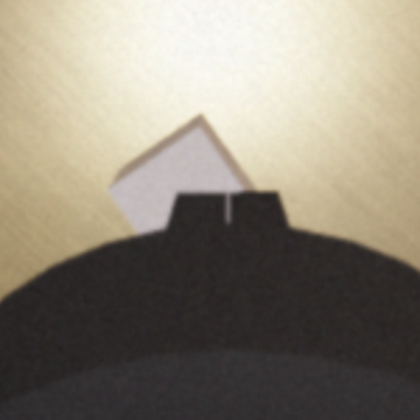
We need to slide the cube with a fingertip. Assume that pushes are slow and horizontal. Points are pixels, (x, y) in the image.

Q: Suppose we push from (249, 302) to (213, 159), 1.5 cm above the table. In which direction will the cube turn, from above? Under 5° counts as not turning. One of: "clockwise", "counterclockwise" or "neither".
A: counterclockwise
